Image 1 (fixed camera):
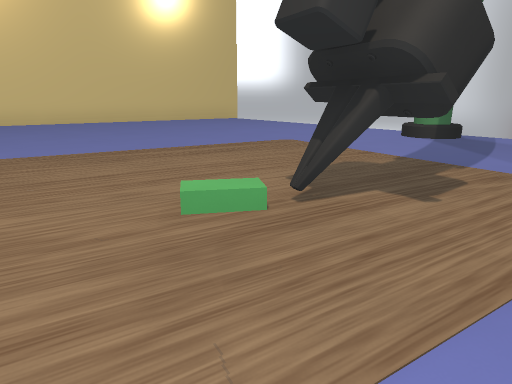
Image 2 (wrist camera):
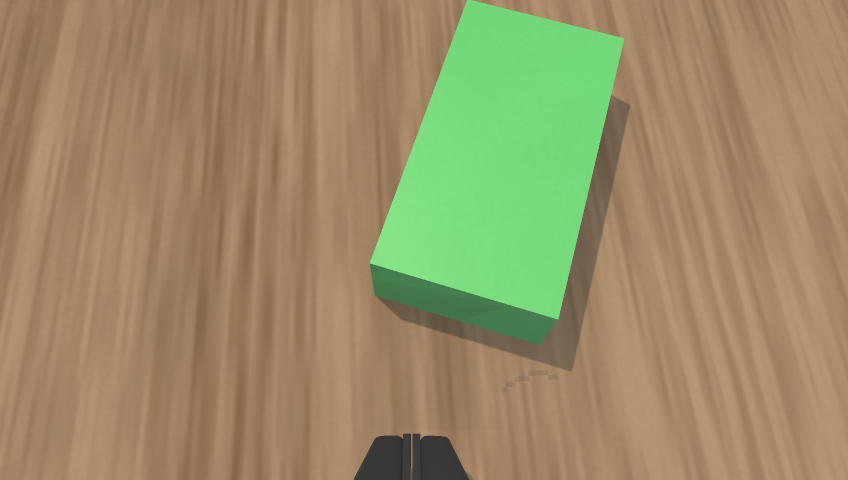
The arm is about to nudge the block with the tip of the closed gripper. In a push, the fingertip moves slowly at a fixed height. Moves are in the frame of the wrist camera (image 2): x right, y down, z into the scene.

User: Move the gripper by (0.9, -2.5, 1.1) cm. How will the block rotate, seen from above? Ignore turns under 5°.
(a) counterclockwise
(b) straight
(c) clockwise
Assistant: b

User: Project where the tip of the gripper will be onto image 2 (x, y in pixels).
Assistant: (479, 239)

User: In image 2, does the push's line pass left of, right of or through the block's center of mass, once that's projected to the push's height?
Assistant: Through it
